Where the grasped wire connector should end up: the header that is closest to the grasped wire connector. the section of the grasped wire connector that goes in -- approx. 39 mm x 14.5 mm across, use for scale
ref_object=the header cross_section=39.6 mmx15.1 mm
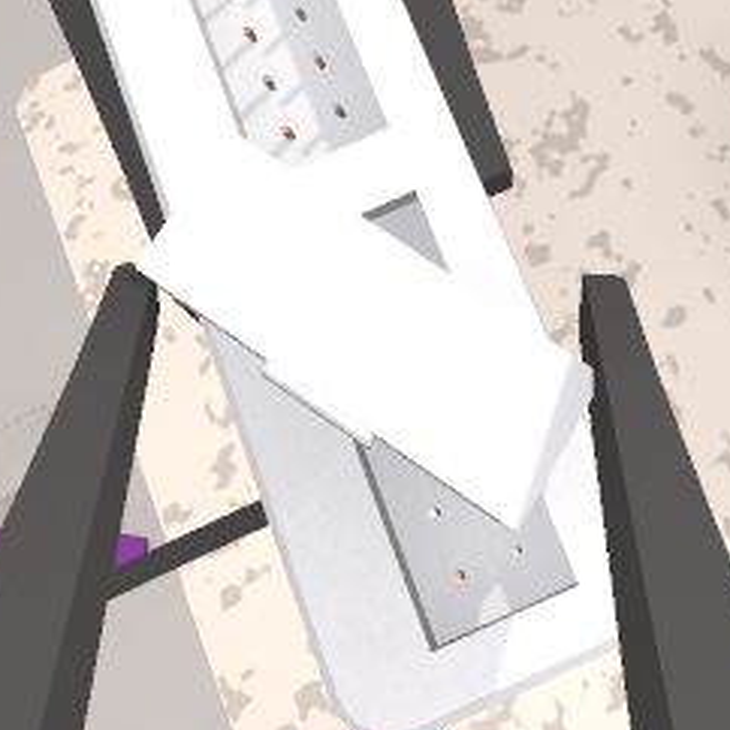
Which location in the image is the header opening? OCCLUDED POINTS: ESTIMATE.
(422, 408)
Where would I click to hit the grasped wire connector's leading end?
(366, 337)
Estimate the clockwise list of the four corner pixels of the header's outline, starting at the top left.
(281, 249), (415, 189), (579, 585), (431, 652)
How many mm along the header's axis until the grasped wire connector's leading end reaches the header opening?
Unclear from nearly end-on: roughly 0 to 5 mm. A look from the side would help.
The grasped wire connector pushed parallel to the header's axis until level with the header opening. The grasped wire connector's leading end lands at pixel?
(370, 339)
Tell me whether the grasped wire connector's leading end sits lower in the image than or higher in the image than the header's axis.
Higher
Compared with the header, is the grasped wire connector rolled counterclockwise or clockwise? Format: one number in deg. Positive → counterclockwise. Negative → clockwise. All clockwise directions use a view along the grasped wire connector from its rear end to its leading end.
35
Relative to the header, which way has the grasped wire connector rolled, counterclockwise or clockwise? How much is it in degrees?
35 degrees counterclockwise
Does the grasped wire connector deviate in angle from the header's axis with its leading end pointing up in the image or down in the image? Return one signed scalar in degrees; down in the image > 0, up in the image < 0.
1
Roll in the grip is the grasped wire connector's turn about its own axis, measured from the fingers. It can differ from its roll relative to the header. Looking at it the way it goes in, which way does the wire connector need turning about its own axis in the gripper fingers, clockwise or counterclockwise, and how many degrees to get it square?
32° counterclockwise
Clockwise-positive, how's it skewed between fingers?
+32°
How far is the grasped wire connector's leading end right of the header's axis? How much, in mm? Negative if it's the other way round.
-5
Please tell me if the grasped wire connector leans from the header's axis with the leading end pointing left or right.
Left
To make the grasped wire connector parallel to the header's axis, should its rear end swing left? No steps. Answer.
Yes
